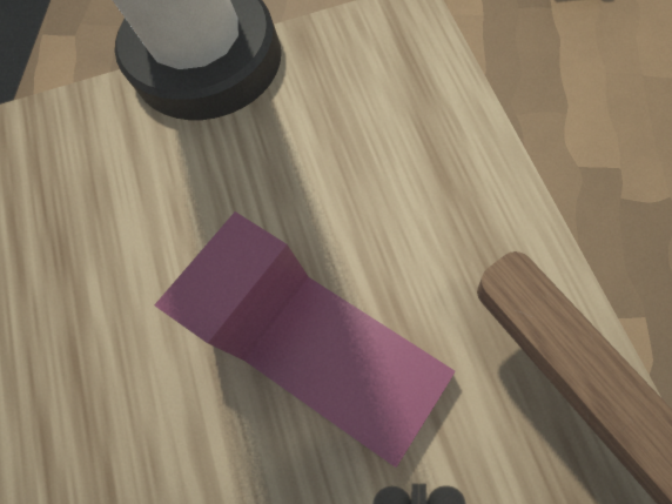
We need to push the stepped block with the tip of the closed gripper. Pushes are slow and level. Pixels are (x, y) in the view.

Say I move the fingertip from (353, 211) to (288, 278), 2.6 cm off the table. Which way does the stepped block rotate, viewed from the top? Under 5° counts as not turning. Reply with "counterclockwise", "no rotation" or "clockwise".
counterclockwise
